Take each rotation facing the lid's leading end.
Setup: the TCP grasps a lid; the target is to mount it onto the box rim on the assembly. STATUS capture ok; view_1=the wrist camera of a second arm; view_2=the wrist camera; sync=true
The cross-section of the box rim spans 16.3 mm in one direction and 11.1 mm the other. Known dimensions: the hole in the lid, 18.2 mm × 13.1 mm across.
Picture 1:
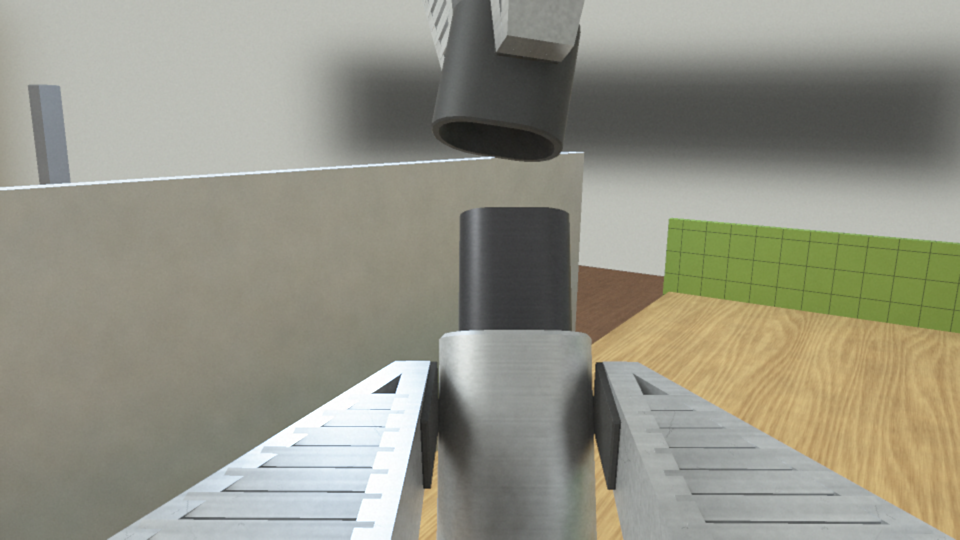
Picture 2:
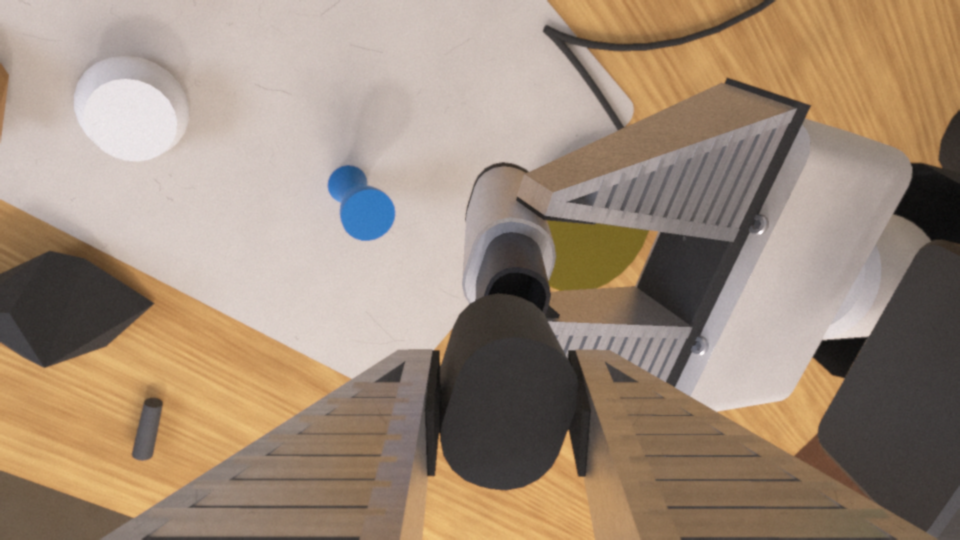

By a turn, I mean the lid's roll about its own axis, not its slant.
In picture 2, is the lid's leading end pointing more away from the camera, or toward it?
away

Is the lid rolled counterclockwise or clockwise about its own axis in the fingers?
counterclockwise
